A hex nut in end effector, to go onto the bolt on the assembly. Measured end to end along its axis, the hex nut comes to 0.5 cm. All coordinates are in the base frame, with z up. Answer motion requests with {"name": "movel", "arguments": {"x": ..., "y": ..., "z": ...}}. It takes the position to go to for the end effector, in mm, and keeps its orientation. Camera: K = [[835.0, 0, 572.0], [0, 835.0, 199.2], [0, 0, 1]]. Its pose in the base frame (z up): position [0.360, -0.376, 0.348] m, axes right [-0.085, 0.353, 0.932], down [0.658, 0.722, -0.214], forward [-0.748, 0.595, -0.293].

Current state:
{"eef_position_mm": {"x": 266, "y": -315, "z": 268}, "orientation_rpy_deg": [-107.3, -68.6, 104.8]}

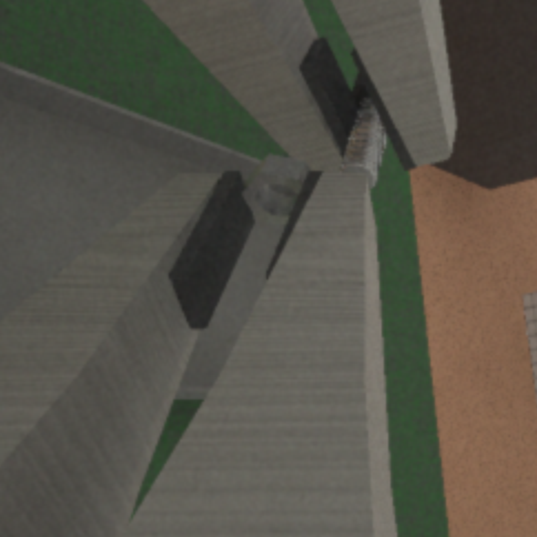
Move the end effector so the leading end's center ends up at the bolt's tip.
{"name": "movel", "arguments": {"x": 265, "y": -311, "z": 278}}
